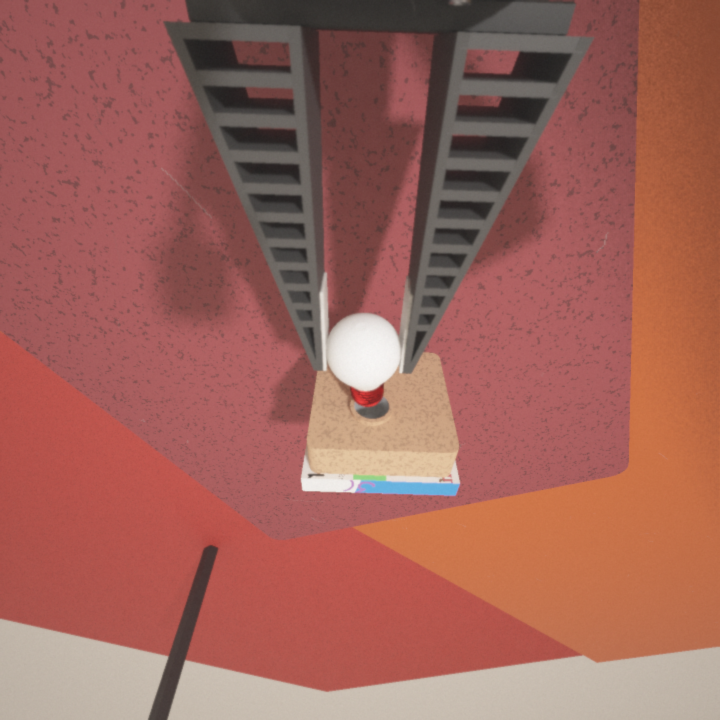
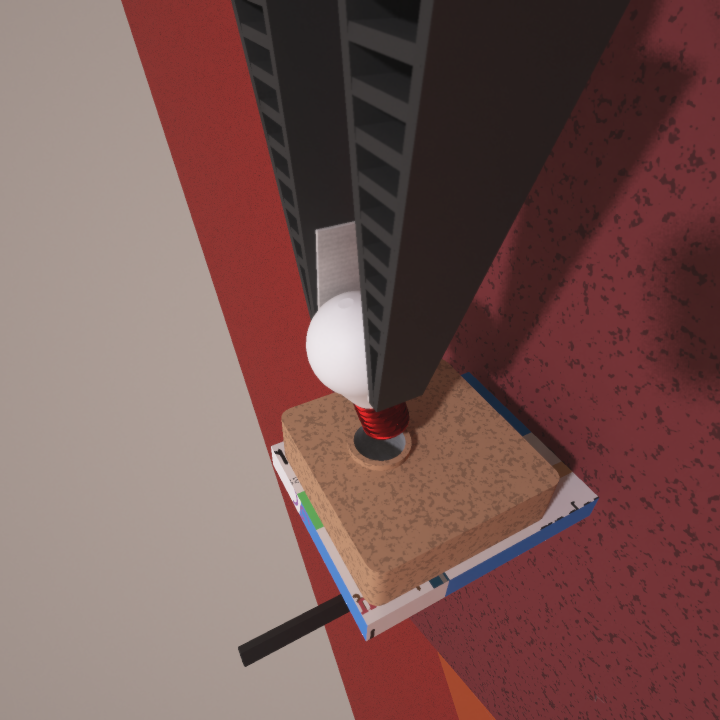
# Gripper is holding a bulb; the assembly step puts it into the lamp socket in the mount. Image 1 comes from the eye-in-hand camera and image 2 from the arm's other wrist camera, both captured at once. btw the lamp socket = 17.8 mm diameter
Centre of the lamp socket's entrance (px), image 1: (371, 405)
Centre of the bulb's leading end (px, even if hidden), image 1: (367, 392)
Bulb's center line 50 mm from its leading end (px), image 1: (361, 330)
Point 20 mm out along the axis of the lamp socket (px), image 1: (373, 376)
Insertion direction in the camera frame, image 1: [-0.03, 0.76, 0.65]
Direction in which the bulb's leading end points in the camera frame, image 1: [0.06, 0.56, 0.82]
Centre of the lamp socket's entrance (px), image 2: (379, 440)
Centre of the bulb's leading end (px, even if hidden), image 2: (386, 421)
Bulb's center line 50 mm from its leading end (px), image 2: (347, 309)
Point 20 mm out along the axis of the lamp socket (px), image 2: (382, 398)
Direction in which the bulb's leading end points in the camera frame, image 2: [0.25, 0.70, 0.67]
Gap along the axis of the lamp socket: 5.3 mm
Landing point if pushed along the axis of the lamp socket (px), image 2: (385, 431)
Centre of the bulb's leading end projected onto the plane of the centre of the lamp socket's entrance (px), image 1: (367, 400)
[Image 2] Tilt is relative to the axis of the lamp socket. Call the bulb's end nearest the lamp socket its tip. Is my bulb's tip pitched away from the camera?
Yes.
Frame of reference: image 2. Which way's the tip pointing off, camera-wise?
Away from the camera.
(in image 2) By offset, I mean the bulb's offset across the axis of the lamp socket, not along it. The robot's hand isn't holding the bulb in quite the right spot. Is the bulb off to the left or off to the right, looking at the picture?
It's off to the right.
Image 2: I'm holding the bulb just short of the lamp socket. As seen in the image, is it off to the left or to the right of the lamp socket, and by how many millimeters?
To the right, 1.7 mm
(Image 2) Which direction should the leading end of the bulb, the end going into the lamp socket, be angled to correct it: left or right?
left
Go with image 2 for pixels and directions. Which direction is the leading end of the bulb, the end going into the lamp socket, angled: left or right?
right
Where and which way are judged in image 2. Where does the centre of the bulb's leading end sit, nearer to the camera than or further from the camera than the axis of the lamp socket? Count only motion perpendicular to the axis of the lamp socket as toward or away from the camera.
Further
